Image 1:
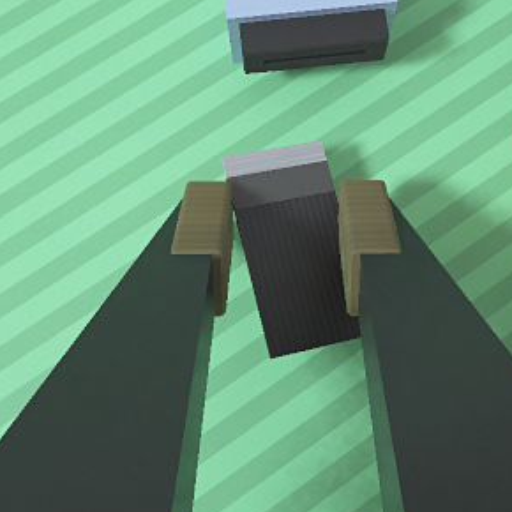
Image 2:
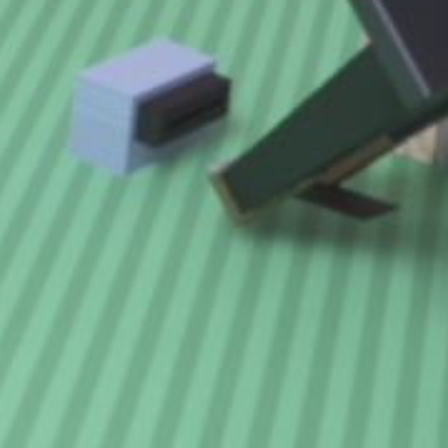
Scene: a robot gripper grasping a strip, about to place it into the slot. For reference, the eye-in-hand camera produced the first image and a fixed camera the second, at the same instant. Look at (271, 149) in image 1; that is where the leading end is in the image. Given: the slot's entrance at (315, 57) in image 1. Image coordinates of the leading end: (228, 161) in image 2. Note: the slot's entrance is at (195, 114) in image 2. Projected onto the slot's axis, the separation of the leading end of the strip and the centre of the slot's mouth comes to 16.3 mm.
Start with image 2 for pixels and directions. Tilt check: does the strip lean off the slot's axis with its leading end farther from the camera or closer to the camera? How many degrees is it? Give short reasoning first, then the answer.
If it were straight, the strip would be seen about 61° from end-on
It's seen about 68° from end-on
Its rear end leans 68 - 61 = 7° farther from the camera, so its leading end points closer to the camera
So: 7 degrees closer
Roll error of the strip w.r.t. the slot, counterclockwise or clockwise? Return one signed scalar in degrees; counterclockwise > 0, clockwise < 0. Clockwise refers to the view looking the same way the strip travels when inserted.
-13
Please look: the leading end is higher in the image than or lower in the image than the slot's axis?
Lower
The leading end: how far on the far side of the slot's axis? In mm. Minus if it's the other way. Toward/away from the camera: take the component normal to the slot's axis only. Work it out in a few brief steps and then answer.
Image 2: leading end at (228, 161), slot at (195, 114)
Image 1: leading end at (271, 149), slot at (315, 57)
Let g be the gap along the axis, d the offset away from image 2's camera, and s the offset downward in image 2
s ≈ 6.8 mm
In image 2 it looks 10.3 mm out along the axis: 0.86 g + 0.5 d = 10.3
In image 1 it looks -10.2 mm across the axis (right is positive): 0.83 d - 0.56 s = -10.2
Solving: g = 16.5 mm, d = -7.7 mm
So: -7.7
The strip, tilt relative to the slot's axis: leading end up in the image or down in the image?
Down
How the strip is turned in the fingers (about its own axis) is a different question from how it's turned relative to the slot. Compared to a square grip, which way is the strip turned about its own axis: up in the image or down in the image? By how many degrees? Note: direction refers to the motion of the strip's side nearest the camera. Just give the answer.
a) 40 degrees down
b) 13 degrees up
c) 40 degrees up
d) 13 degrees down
b
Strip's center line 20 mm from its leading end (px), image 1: (299, 253)
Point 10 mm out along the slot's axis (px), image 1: (322, 107)
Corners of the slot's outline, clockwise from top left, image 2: (169, 123), (221, 99), (221, 105), (168, 130)
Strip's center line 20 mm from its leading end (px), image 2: (311, 189)
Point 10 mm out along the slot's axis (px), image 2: (232, 129)
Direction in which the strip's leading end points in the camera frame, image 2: [-0.84, -0.29, 0.45]
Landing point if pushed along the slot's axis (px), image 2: (167, 136)
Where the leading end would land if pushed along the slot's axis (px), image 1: (262, 68)
